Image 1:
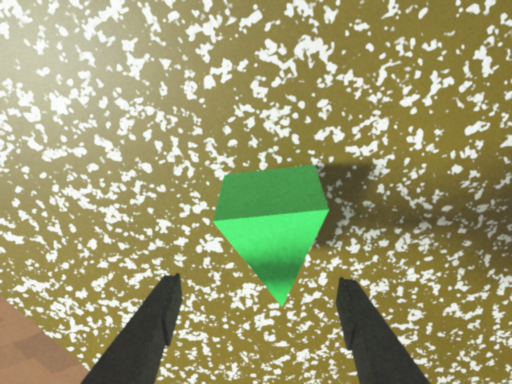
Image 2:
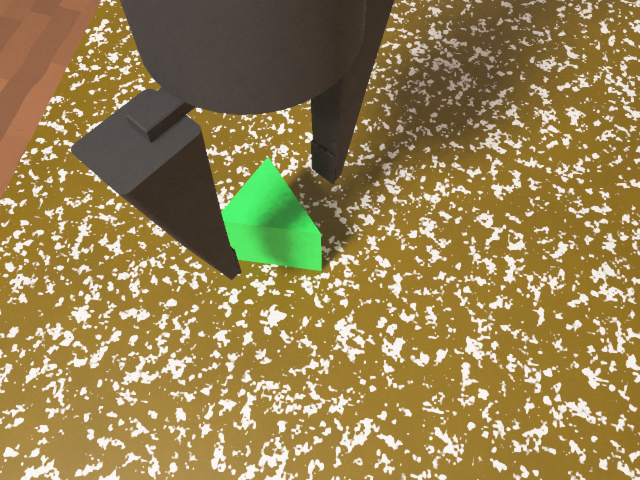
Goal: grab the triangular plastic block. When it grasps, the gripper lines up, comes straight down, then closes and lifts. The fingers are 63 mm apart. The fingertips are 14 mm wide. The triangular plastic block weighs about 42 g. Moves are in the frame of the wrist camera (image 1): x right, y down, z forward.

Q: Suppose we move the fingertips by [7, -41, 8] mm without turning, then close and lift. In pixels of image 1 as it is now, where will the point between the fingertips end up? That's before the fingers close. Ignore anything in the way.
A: [274, 187]

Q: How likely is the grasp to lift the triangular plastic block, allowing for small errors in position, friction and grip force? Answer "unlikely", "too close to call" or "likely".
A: too close to call

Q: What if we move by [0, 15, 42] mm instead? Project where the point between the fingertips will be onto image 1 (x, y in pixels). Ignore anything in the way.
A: [258, 295]
